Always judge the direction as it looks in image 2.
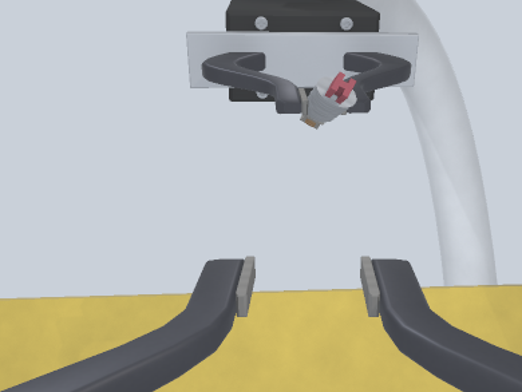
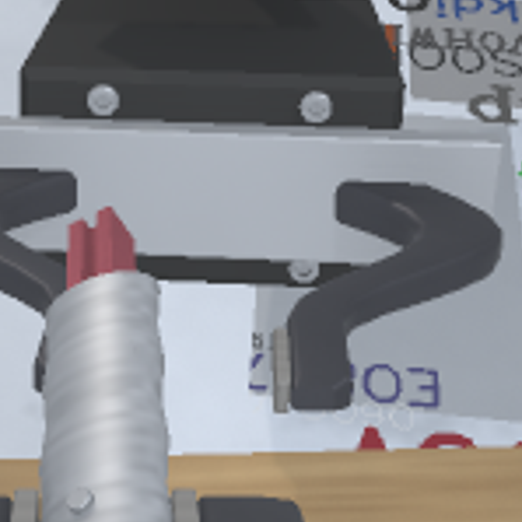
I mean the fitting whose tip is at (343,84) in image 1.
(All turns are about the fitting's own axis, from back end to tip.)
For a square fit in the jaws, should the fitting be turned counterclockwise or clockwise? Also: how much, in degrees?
Clockwise, 30°
